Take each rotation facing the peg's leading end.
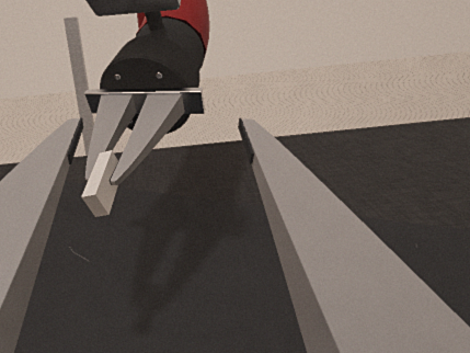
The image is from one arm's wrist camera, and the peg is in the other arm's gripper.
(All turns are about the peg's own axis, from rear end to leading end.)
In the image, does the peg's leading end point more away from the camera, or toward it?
Toward
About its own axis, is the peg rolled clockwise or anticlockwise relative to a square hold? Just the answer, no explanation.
Anticlockwise
